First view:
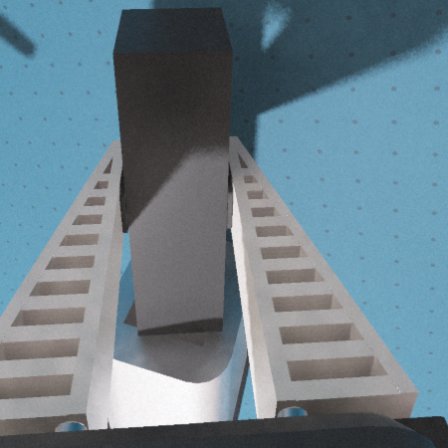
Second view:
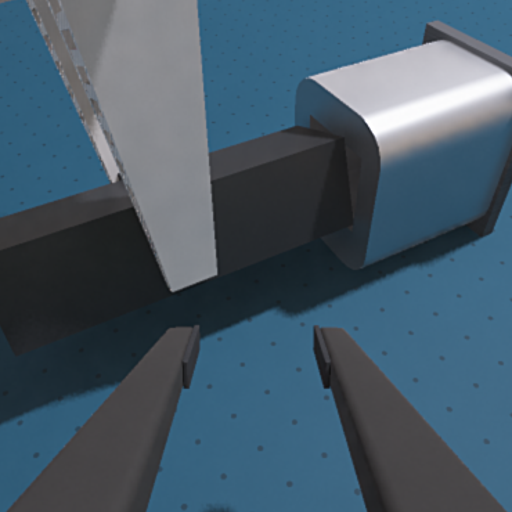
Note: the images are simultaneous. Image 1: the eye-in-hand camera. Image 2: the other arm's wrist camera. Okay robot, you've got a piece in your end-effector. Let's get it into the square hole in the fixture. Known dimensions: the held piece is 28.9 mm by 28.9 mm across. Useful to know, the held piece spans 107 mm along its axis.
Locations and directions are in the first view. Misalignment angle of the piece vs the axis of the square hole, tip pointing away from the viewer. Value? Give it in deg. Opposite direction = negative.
0

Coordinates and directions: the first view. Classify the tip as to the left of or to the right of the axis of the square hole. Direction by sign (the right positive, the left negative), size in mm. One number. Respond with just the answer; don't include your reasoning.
1.2

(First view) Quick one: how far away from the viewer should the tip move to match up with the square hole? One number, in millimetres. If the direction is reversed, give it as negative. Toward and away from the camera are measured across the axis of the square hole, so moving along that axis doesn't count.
0.5

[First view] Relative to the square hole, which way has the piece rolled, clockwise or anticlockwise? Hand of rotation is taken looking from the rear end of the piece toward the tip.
anticlockwise

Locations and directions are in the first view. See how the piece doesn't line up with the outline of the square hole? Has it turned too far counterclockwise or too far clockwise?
counterclockwise
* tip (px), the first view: (179, 296)
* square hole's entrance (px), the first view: (176, 298)
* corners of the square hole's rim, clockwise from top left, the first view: (154, 258), (224, 276), (203, 346), (123, 323)
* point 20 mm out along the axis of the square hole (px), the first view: (175, 260)
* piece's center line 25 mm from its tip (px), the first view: (178, 248)
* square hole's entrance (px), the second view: (331, 173)
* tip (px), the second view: (324, 173)
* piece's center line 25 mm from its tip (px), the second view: (258, 196)
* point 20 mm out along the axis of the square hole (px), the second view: (279, 192)
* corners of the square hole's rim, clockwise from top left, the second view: (310, 114), (362, 158), (351, 232), (306, 185)
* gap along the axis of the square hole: 1.8 mm
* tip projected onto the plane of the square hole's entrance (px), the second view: (329, 171)
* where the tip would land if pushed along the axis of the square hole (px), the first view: (179, 299)
